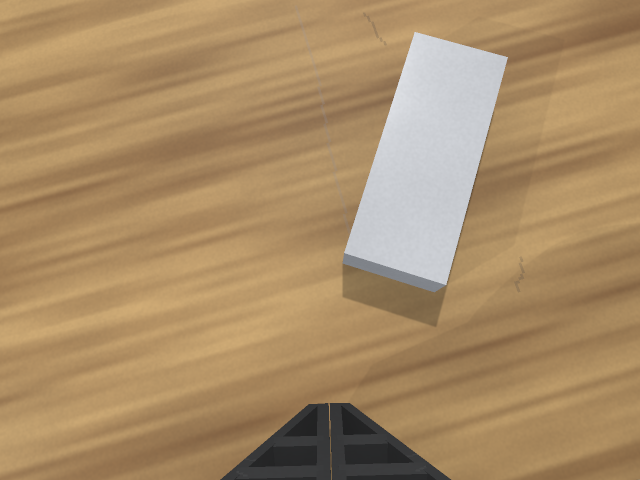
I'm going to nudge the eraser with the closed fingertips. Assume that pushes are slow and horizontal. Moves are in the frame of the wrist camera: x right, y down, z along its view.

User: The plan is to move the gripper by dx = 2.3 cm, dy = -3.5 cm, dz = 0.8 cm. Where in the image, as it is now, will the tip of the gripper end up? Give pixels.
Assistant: (436, 242)

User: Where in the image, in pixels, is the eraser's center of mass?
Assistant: (424, 161)

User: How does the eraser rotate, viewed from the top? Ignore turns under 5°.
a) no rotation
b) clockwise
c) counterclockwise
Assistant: c
